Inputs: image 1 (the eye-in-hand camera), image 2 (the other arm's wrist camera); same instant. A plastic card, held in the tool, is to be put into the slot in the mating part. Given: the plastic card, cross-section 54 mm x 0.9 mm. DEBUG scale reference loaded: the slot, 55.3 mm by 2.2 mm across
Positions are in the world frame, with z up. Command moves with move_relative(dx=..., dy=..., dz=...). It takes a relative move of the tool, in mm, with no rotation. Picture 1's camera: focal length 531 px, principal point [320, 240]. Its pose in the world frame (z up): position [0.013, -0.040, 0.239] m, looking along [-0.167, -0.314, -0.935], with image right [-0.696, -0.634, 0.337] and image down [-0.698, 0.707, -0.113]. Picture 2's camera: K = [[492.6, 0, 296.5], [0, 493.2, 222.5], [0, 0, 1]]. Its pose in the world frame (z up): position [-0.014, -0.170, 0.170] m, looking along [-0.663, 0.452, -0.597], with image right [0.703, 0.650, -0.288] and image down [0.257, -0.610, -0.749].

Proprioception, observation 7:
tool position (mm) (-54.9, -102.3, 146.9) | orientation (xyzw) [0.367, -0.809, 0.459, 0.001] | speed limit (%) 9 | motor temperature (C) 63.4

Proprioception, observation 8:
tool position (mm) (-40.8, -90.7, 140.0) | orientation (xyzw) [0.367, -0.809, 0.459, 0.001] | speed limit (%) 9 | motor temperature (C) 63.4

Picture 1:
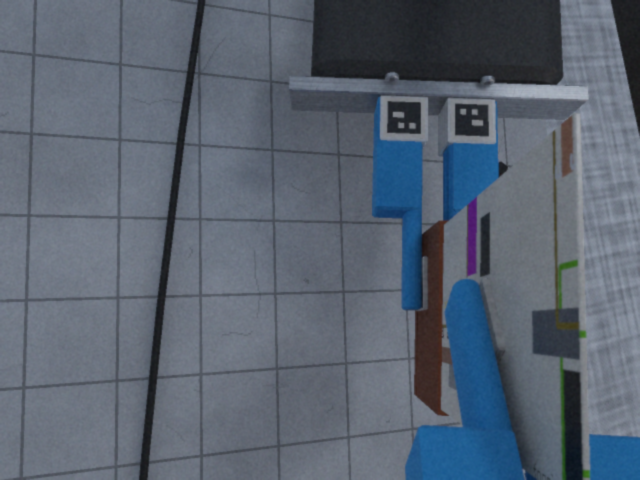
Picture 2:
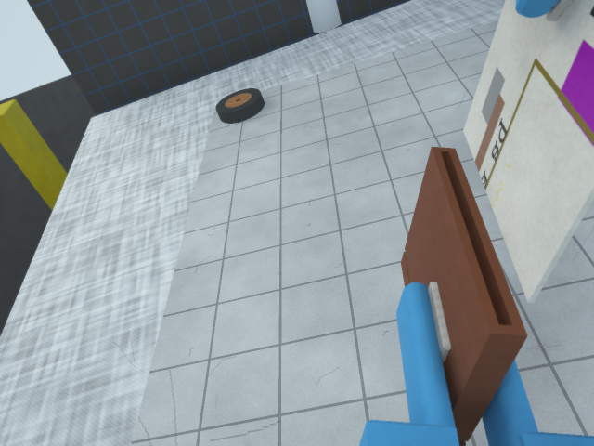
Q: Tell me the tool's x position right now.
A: -40.8
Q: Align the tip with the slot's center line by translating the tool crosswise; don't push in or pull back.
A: move_relative(dx=-2.1, dy=-1.5, dz=0.9)
